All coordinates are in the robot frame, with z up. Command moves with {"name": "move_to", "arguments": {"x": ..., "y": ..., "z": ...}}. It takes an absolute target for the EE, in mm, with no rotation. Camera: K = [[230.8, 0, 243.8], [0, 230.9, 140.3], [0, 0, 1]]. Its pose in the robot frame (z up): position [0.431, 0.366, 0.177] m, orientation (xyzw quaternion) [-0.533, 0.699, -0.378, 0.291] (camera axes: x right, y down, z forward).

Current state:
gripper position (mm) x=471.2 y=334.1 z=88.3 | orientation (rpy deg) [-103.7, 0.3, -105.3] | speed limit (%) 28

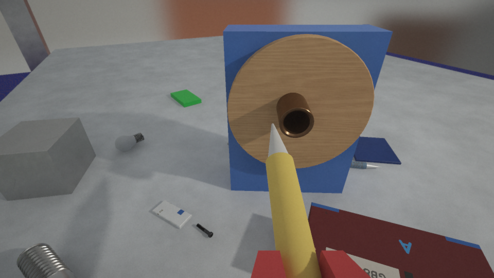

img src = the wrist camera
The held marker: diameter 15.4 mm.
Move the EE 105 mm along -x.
{"name": "move_to", "arguments": {"x": 366.2, "y": 334.1, "z": 88.3}}

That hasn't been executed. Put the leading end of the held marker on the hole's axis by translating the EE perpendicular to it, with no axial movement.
{"name": "move_to", "arguments": {"x": 466.2, "y": 318.4, "z": 87.4}}

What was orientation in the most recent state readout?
[-103.7, 0.3, -105.3]
